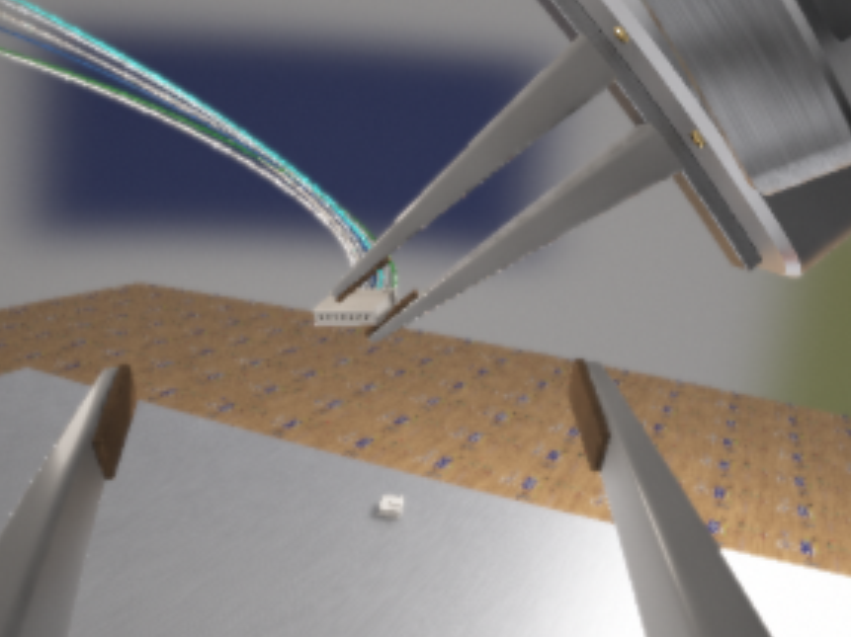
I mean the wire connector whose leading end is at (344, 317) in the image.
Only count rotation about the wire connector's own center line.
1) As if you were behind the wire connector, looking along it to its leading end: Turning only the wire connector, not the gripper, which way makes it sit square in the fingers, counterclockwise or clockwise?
Clockwise
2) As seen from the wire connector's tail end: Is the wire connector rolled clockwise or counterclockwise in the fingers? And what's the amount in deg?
31 degrees counterclockwise
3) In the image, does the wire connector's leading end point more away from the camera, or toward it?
Toward
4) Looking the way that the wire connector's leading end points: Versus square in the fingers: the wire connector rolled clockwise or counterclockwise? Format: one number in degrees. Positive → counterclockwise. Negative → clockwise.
+31
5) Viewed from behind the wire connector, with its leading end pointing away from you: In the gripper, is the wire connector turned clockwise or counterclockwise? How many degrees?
31 degrees counterclockwise
